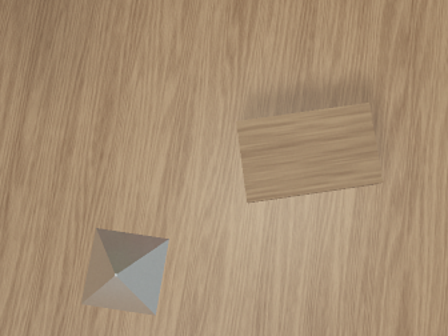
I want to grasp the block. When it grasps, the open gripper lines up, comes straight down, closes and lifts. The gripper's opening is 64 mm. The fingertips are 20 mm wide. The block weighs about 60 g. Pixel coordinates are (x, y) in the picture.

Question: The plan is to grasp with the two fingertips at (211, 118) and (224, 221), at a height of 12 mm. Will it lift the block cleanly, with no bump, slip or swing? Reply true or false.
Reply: false
